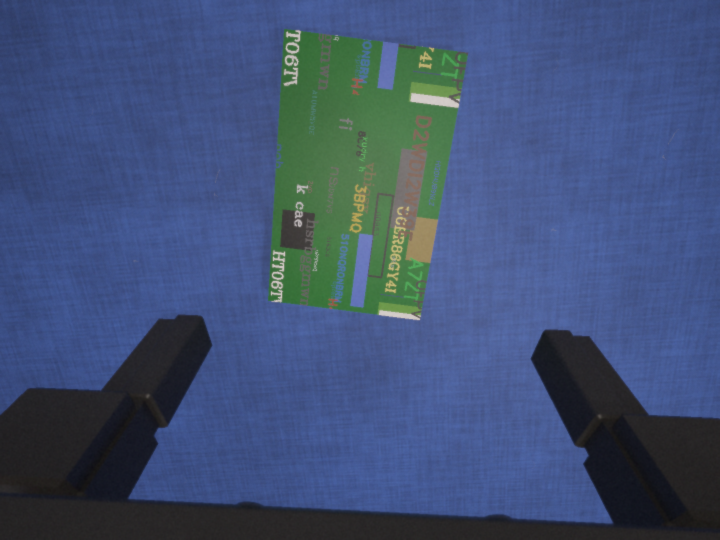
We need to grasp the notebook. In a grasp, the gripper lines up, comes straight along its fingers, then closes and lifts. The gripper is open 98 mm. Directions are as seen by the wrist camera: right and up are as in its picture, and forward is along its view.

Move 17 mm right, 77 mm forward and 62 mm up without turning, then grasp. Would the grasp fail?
Yes.

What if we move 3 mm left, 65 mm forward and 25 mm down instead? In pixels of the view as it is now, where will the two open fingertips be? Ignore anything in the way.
[262, 355] and [459, 364]

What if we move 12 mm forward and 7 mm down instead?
[226, 346] and [517, 358]

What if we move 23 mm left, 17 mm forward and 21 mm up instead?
[165, 262] and [443, 272]

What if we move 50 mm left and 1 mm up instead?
[44, 328] and [368, 341]

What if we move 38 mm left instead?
[82, 330] and [407, 344]

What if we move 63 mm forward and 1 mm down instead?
[267, 308] and [466, 316]

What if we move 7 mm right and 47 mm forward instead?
[274, 311] and [494, 319]
